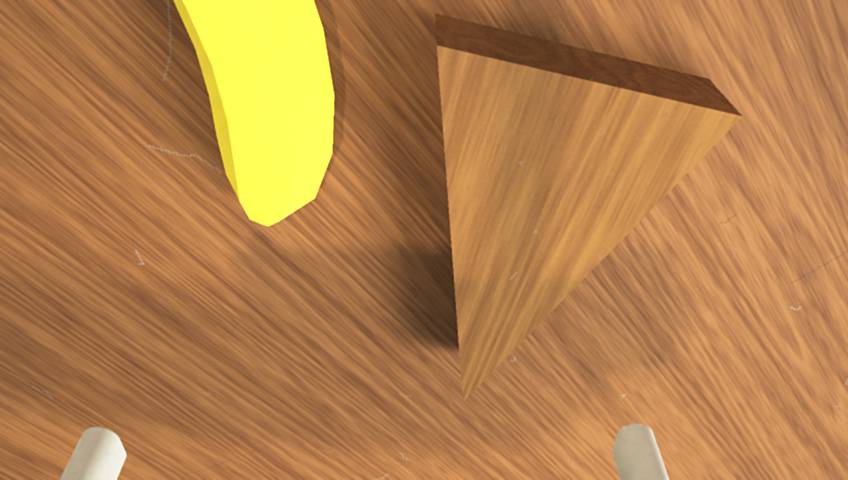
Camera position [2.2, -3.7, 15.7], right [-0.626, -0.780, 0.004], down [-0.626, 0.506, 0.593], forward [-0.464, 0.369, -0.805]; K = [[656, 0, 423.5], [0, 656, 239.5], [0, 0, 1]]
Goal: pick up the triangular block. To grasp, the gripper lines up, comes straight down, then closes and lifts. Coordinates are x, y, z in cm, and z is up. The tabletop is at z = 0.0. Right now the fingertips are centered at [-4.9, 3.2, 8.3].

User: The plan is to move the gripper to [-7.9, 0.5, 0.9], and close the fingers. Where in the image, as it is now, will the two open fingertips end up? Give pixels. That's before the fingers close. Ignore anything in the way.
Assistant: [372, 231] and [689, 229]

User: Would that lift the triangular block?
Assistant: No.

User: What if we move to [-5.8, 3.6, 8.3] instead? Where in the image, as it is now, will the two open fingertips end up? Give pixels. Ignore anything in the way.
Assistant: [150, 472] and [615, 469]
